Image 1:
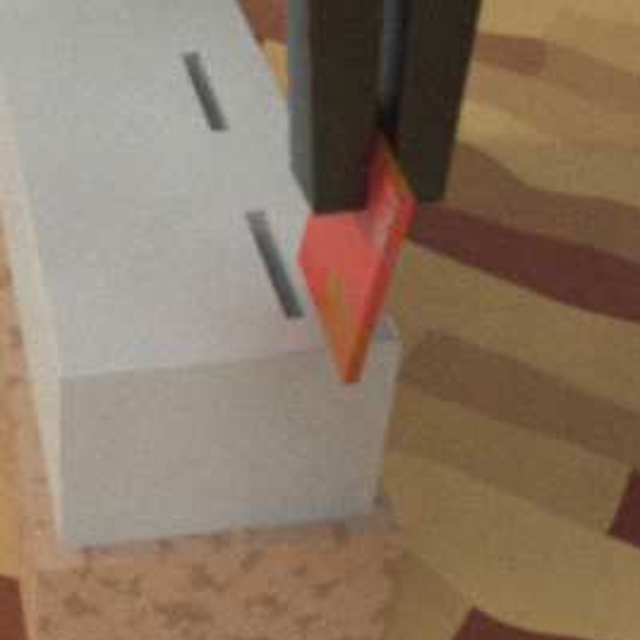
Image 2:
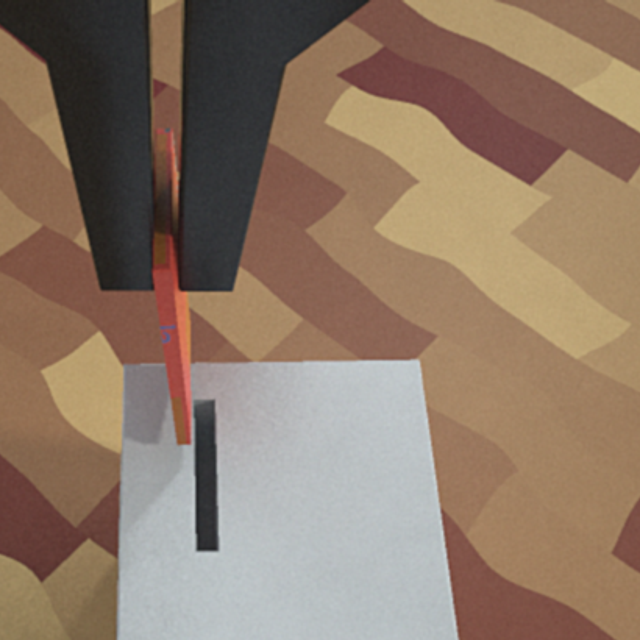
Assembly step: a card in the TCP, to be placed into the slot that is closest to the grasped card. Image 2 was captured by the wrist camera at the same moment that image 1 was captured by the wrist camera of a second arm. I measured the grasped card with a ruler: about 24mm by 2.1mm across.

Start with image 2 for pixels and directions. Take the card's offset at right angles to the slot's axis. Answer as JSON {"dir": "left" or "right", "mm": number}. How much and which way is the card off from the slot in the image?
{"dir": "left", "mm": 3}
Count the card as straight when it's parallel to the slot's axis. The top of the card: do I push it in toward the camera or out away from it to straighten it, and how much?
In toward the camera, 6 degrees
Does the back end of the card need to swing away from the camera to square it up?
No
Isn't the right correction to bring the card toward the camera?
Yes
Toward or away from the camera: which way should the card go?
Toward the camera
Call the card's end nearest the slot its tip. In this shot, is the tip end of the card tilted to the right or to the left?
It's tilted to the right.
